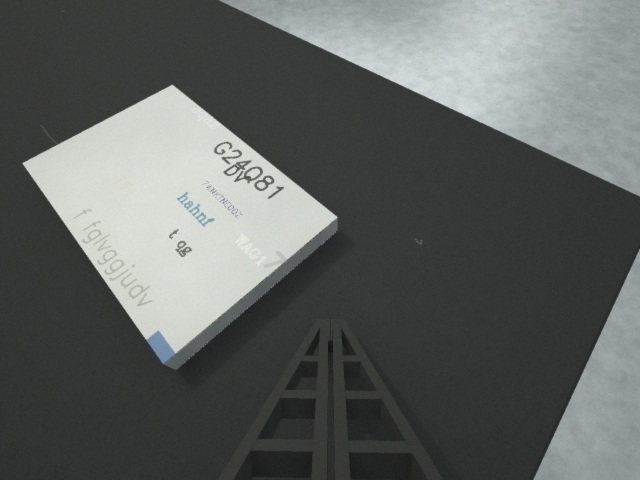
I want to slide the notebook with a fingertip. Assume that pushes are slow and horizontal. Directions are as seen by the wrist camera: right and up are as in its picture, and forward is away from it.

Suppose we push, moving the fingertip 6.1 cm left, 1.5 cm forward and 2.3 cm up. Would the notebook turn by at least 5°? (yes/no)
yes
